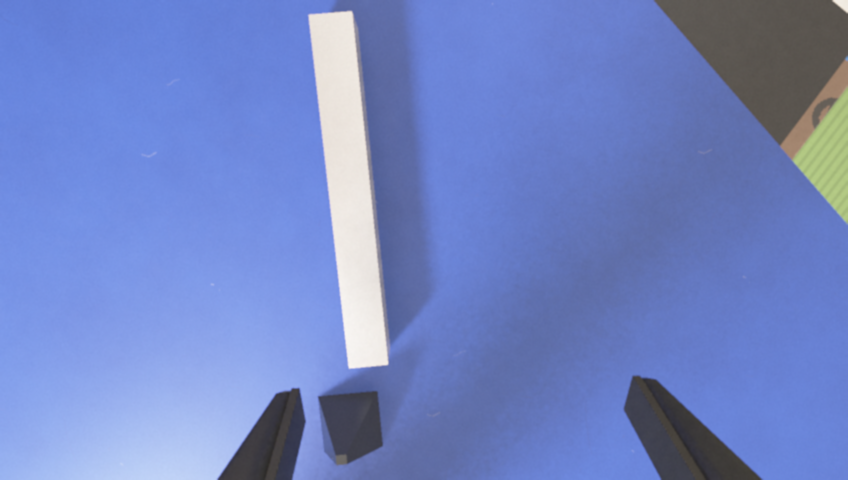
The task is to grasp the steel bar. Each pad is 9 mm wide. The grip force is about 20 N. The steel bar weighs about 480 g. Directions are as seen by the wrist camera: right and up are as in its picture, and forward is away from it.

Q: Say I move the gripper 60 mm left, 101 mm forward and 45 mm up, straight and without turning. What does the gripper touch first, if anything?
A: Nothing

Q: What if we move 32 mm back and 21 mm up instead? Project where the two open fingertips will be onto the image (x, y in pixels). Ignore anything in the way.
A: [232, 328] and [741, 311]

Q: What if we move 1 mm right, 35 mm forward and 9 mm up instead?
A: [340, 323] and [572, 316]

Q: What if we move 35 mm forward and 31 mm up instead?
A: [338, 242] and [569, 235]

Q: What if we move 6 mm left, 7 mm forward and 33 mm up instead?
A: [282, 233] and [581, 225]

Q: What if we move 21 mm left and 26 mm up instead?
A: [193, 266] and [519, 257]

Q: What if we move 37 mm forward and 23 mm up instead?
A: [339, 272] and [567, 266]

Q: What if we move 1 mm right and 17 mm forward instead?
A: [327, 377] and [598, 367]

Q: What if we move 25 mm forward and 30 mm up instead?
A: [330, 247] and [582, 240]
